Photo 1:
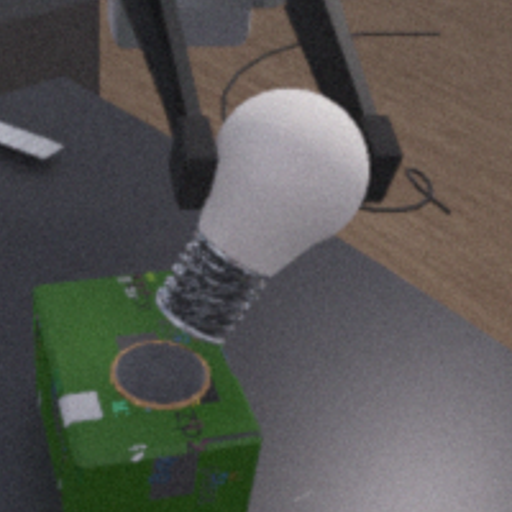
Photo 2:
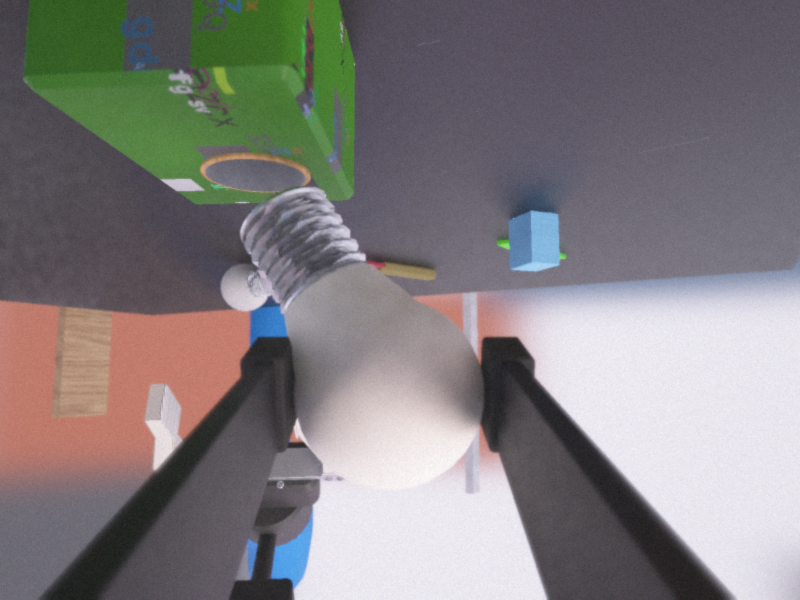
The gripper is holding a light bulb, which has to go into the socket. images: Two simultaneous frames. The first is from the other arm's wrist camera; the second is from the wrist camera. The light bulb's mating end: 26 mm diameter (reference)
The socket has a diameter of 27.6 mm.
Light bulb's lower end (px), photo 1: (188, 320)
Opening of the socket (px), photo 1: (160, 372)
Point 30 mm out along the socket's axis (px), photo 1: (166, 292)
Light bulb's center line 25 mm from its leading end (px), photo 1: (234, 252)
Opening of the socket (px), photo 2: (256, 176)
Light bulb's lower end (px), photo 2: (282, 216)
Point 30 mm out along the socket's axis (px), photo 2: (253, 282)
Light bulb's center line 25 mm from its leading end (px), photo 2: (328, 291)
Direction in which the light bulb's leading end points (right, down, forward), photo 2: [-0.52, -0.81, 0.28]
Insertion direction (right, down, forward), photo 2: [0.00, -0.99, 0.12]
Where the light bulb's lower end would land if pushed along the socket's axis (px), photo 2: (283, 167)
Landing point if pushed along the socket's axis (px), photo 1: (185, 354)
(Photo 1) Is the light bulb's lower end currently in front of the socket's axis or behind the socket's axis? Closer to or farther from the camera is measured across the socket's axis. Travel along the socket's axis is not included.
Behind
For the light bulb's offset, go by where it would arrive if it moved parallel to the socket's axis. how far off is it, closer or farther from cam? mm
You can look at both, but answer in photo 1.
farther, 9.2 mm
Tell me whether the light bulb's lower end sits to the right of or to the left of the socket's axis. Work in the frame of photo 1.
Right
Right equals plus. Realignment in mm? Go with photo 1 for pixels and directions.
-7.0 mm
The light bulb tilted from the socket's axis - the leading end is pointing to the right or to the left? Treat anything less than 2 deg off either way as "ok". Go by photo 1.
Left
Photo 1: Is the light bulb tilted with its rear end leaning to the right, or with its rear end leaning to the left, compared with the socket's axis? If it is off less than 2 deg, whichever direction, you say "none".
Right
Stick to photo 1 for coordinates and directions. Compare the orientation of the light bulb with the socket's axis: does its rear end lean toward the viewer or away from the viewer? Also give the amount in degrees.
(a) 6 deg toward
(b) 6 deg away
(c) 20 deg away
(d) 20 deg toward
c
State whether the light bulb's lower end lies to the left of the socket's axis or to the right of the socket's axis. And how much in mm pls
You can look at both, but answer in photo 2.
Right, 7.3 mm
